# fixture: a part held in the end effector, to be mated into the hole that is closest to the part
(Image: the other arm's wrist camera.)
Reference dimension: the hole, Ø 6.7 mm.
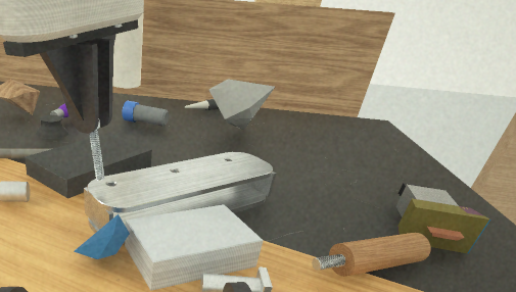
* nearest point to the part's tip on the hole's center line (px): (111, 174)
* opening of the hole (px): (111, 183)
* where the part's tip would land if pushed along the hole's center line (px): (100, 188)
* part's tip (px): (100, 178)
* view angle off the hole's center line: 64°
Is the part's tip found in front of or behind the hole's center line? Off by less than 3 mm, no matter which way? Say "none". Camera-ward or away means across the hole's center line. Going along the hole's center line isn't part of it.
in front
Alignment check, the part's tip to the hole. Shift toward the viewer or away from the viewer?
away
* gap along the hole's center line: 7.3 mm
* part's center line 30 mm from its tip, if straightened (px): (100, 135)
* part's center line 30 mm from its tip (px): (94, 135)
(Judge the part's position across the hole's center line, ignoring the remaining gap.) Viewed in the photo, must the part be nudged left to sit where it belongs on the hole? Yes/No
No
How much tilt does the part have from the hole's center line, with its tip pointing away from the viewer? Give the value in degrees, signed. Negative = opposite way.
+1
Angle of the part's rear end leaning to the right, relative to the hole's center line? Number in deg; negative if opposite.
-7
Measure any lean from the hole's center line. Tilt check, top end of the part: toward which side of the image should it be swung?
Right
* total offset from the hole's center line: 10.6 mm
